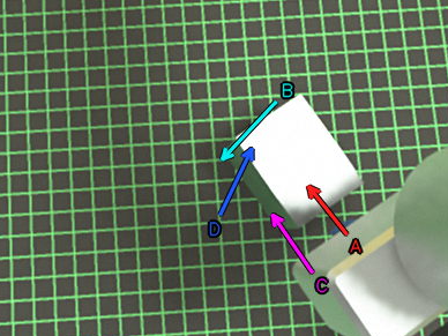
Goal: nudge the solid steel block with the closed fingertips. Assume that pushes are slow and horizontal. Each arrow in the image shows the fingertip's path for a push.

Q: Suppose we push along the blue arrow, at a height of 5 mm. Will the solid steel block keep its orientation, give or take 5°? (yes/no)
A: no
